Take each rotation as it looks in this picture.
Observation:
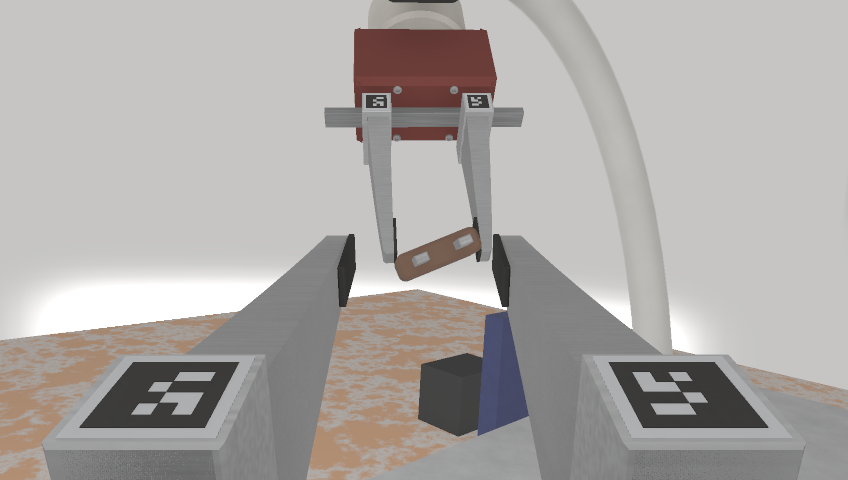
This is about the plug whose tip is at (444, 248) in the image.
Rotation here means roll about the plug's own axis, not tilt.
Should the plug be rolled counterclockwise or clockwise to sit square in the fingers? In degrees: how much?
Clockwise, 21°
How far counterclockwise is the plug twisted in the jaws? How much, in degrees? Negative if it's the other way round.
+21
